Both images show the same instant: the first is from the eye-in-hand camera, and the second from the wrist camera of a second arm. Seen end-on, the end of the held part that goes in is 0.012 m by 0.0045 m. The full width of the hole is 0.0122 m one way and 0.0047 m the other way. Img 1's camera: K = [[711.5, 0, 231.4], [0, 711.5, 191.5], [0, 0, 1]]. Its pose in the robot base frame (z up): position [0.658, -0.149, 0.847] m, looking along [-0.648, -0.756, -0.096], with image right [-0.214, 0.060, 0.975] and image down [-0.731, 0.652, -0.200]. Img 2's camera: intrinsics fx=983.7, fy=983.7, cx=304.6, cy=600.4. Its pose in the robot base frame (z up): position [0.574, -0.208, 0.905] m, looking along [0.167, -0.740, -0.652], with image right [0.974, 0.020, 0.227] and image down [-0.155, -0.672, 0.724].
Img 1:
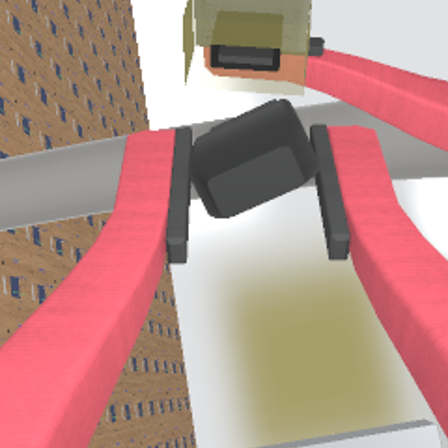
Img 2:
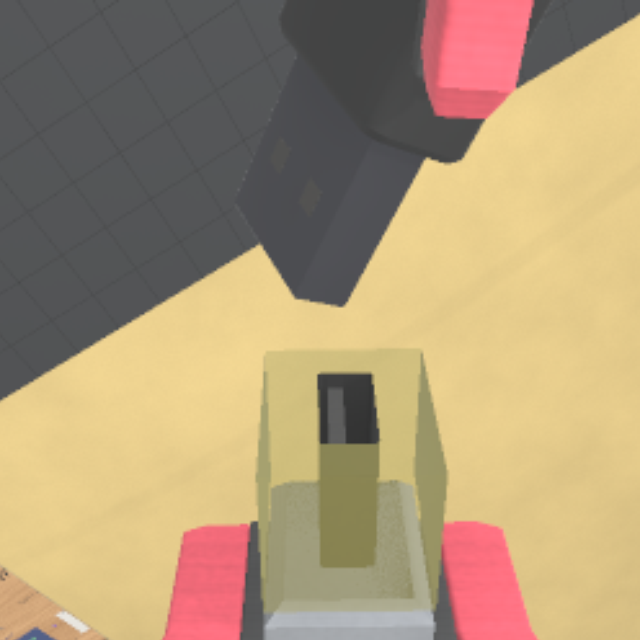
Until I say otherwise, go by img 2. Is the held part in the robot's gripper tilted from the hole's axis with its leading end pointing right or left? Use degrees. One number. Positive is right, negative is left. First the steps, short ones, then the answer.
Leading end at (287, 255)
10 mm back along its center line: (350, 124)
If it were straight, that would be at (282, 104)
The difference has a component of 67.0 px right
At about 15.08 px/mm, that's 67.0 / 15.08 = 4.4 mm
Its rear end leans asin(4.4 / 10) = 26° that way, so its leading end points left
Answer: -26
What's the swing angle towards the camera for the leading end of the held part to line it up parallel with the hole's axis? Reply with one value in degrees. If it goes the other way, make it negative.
5
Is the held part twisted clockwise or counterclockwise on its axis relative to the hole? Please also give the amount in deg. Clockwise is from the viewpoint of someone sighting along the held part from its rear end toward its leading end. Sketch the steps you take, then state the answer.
Across its leading end, its midline runs from (261, 249) to (312, 260)
Matched to the hole, that would run from (258, 241) to (314, 267)
So it's rolled about 27° counterclockwise
Answer: 27 degrees counterclockwise
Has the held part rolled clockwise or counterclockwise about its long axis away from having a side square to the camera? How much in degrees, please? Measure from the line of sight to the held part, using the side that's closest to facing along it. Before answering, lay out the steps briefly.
Across its leading end, its midline runs from (261, 249) to (312, 260)
Square to the camera, that would run from (259, 239) to (314, 269)
So it's rolled about 36° counterclockwise
Answer: 36 degrees counterclockwise
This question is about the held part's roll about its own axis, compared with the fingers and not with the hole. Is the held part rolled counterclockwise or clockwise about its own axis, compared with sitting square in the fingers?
counterclockwise
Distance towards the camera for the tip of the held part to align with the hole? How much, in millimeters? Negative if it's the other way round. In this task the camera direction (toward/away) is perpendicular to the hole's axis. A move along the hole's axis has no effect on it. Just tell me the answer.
-1.7
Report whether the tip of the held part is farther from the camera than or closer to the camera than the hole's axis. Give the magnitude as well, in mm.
1.7 mm closer
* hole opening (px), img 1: (245, 58)
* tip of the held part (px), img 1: (247, 125)
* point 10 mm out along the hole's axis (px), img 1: (240, 91)
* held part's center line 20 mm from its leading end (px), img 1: (251, 153)
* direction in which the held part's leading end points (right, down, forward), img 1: [-0.01, -0.28, 0.96]
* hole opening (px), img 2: (347, 406)
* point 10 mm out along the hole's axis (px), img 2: (348, 287)
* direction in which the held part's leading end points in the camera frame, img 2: [-0.43, 0.65, 0.63]
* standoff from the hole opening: 13.1 mm
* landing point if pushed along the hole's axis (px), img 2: (291, 416)
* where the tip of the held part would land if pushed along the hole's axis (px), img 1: (253, 80)
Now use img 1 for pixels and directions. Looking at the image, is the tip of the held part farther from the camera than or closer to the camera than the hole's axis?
farther
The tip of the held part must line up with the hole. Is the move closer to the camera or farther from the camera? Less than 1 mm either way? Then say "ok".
closer
